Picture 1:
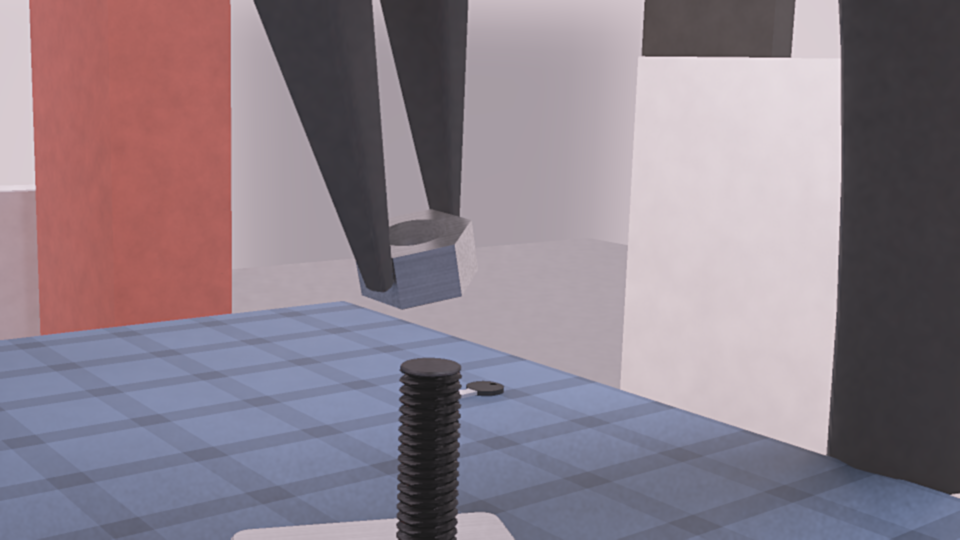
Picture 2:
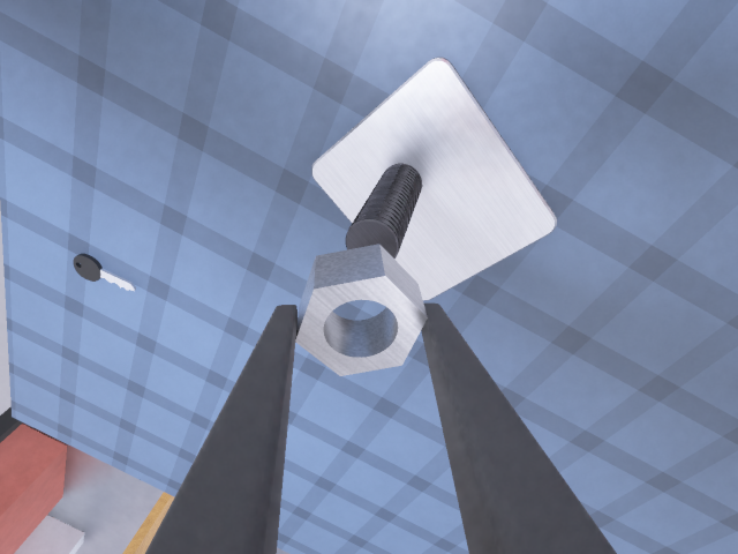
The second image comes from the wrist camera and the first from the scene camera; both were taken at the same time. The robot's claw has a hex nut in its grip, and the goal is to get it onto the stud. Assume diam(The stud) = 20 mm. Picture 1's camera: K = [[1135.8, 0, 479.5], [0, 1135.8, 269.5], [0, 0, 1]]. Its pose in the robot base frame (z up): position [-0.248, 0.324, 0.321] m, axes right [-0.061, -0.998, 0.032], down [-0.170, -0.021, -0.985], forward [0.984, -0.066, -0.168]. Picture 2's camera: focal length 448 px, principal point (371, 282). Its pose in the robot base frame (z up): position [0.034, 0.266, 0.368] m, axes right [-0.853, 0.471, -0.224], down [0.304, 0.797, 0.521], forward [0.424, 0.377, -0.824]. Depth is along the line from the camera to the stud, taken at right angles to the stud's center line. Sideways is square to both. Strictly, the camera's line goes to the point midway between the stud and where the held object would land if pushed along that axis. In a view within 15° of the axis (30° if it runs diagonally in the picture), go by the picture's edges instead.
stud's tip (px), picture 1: (431, 364)
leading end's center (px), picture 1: (420, 283)
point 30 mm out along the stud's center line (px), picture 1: (433, 269)
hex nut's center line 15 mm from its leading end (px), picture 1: (413, 238)
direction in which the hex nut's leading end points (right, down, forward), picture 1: [0.12, 0.91, 0.41]
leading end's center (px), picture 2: (358, 294)
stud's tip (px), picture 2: (371, 245)
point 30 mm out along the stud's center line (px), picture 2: (348, 291)
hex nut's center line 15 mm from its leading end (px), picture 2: (360, 325)
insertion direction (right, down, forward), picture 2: [0.22, -0.52, 0.82]
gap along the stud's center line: 26 mm
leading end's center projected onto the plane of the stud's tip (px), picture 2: (376, 254)
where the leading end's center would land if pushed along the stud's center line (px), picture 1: (418, 364)

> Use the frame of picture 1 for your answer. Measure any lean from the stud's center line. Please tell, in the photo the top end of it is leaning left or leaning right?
left

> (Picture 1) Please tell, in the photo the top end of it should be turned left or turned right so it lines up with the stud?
right

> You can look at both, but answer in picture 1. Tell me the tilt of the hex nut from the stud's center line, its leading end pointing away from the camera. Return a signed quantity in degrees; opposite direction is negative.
14
